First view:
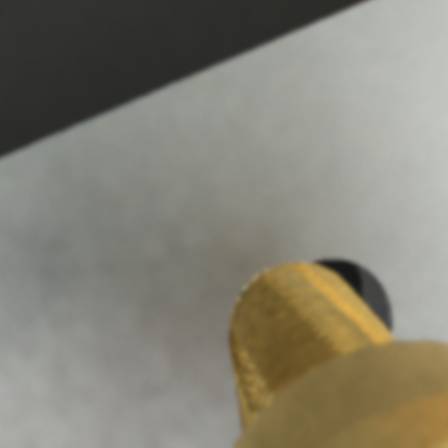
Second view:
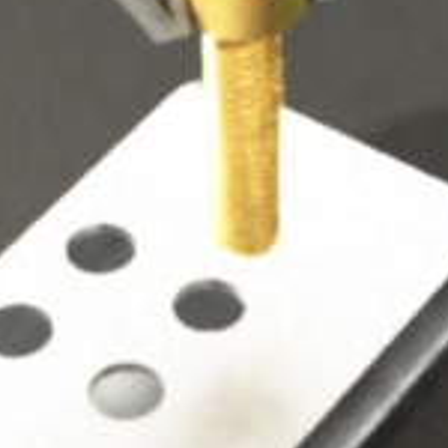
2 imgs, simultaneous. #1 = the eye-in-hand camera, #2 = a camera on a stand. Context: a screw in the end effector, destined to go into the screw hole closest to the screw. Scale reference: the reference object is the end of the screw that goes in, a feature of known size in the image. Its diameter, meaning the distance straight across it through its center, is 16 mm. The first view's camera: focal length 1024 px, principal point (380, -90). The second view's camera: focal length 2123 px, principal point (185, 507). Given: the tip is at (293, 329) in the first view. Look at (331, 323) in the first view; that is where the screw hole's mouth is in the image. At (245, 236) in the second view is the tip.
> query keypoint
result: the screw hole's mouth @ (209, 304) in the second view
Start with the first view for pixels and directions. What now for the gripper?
Shift the screw 0.0075 m right and 0.0039 m down in the image. Then guide it straight in.
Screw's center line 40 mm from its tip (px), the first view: (343, 433)
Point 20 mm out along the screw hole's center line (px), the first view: (353, 357)
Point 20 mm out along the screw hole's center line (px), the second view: (207, 243)
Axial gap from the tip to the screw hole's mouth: 0.0216 m
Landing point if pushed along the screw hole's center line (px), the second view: (245, 302)
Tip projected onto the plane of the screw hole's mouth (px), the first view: (278, 296)
